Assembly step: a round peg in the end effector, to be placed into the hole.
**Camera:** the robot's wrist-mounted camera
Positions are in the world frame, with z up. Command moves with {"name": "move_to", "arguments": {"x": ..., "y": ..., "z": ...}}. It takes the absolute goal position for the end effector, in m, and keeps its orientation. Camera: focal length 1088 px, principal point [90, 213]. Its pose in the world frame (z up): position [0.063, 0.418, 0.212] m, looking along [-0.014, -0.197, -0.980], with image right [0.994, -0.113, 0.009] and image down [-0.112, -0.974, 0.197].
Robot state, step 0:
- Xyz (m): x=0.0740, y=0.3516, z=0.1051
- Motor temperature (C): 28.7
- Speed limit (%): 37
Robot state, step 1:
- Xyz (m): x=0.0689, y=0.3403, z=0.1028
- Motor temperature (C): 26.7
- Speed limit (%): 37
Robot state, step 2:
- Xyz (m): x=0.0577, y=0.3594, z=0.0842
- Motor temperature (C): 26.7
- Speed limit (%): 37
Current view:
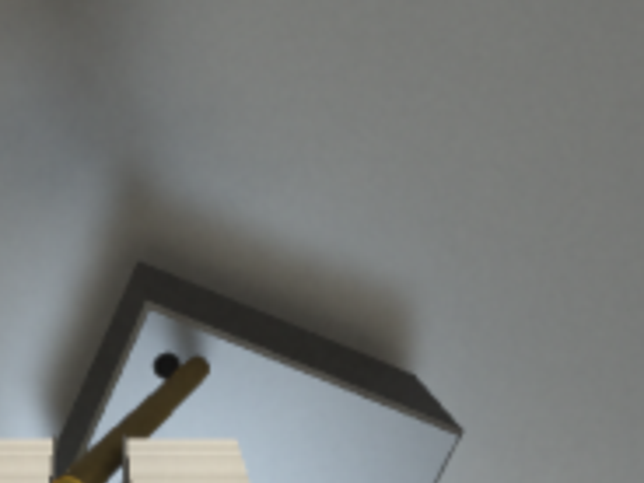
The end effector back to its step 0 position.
{"name": "move_to", "arguments": {"x": 0.0740, "y": 0.3516, "z": 0.1051}}
